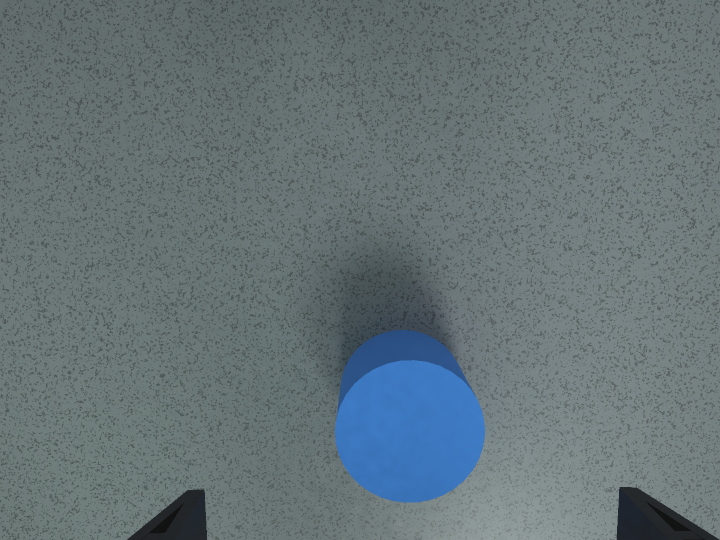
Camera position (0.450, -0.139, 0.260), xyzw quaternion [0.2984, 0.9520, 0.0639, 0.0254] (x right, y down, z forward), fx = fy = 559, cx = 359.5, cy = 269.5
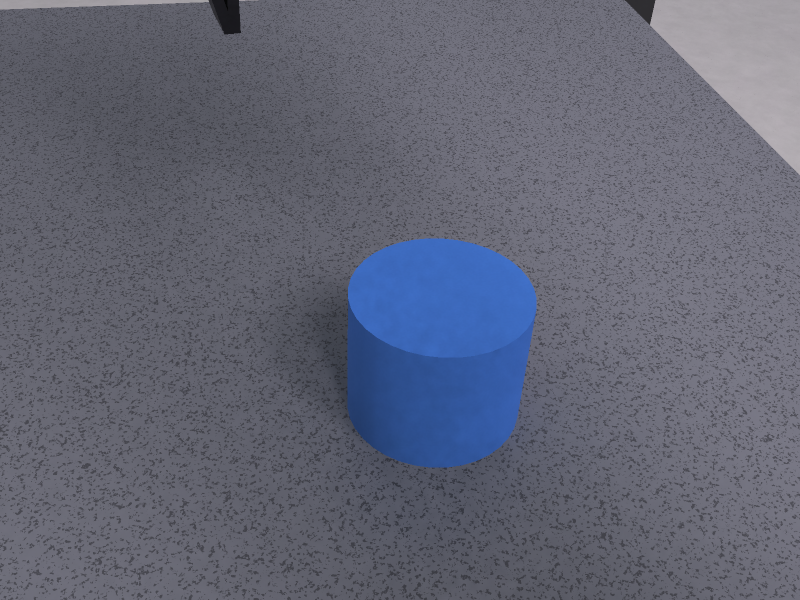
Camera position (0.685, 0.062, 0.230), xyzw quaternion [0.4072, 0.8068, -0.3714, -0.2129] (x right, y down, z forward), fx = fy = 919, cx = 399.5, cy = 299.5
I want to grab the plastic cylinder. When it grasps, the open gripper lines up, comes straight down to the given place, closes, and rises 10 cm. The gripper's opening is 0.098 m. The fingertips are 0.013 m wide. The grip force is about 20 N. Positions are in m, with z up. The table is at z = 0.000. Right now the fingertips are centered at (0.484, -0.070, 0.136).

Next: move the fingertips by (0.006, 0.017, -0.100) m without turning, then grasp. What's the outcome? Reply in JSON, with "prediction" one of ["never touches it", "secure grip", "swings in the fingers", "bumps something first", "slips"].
{"prediction": "secure grip"}

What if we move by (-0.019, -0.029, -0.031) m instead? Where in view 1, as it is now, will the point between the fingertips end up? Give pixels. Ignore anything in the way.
(399, 338)
